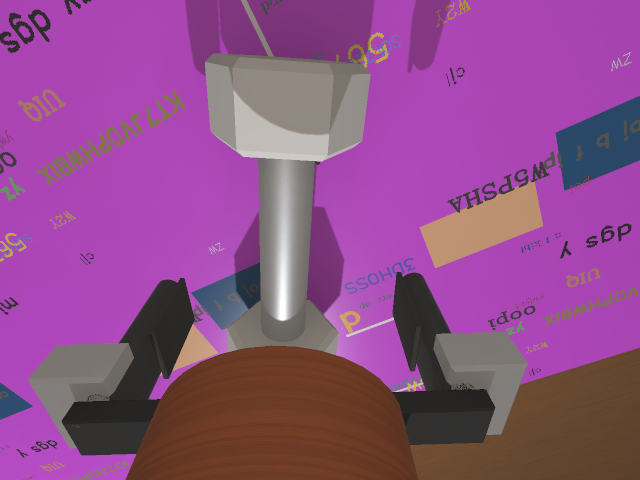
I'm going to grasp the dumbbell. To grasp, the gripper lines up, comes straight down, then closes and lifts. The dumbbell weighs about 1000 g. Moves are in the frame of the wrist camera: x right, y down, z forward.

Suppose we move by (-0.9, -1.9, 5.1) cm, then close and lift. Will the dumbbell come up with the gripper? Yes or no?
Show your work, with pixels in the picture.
Open fingertips: (210, 246) and (357, 242)
Their height above the table: 1.2 cm
Way in: clear.
The fingers overlap it by 2.7 cm from their tips.
Width at the pads: 2.5 cm
Once gripped, the pads press on it about 5° from head-on.
Weight: about 1000 g
Center of mass: (284, 247), 0.6 cm horizontally from the middle of where it's gripped
The pads can hold that.
Answer: Yes
